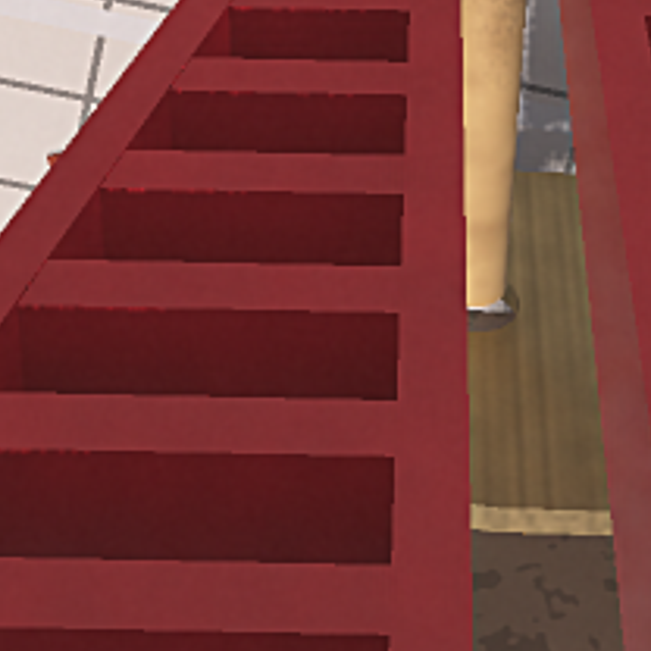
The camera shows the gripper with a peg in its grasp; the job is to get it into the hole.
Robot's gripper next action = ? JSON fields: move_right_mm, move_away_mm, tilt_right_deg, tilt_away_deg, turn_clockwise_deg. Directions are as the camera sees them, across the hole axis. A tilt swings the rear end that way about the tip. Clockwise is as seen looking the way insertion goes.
{"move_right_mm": 0.4, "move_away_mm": -0.7, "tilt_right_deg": 0, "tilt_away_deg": 0, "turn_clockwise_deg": 0}
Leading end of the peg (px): (472, 283)
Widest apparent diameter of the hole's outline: 89 px
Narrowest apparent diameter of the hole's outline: 61 px
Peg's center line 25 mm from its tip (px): (486, 50)
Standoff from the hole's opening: 1.2 mm
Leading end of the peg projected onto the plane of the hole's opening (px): (471, 294)
